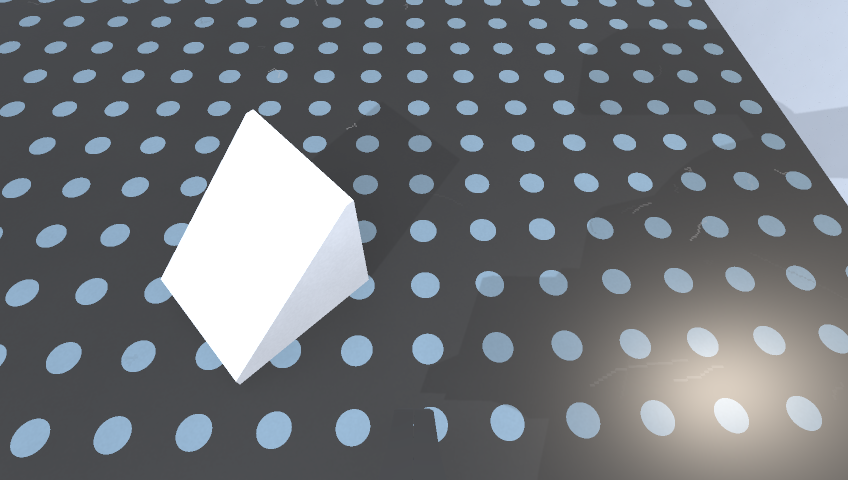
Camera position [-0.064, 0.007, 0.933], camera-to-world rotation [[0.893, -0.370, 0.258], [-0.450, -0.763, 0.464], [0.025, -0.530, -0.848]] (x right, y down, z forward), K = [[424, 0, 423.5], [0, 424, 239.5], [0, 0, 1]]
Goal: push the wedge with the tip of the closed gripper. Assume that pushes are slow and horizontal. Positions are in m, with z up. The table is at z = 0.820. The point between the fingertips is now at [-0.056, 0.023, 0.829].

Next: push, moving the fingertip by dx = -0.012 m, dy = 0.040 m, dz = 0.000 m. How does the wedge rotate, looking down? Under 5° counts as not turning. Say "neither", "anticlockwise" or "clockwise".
neither
